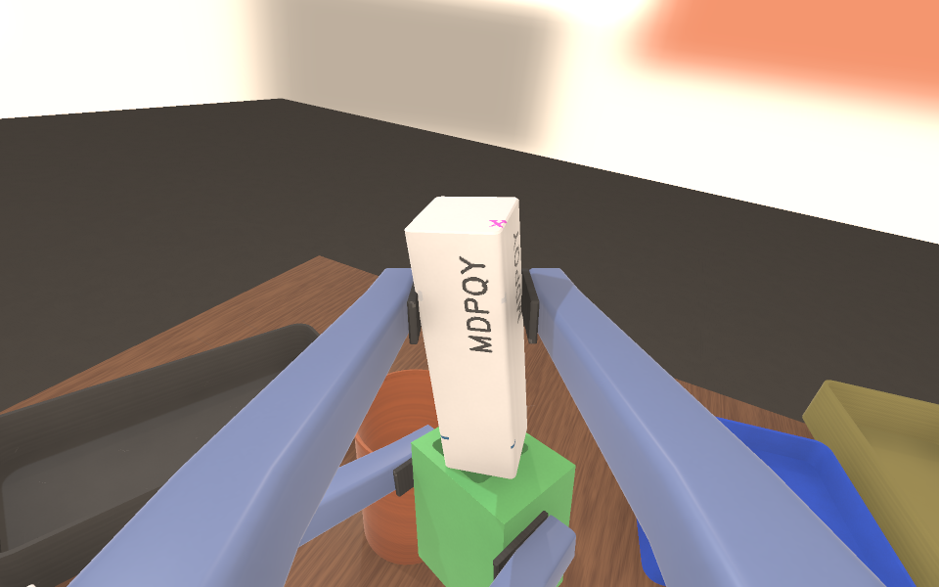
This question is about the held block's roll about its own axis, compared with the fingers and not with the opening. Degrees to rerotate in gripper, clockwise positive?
-16°
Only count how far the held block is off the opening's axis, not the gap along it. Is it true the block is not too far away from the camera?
Yes
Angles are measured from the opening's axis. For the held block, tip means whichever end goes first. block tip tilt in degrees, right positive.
5
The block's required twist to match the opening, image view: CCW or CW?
CW
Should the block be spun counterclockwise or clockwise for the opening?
Clockwise
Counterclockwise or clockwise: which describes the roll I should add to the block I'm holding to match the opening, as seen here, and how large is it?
Clockwise, 31°.
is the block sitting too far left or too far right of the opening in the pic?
too far right
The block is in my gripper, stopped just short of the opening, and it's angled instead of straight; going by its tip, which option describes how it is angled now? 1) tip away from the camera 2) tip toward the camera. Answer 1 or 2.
1
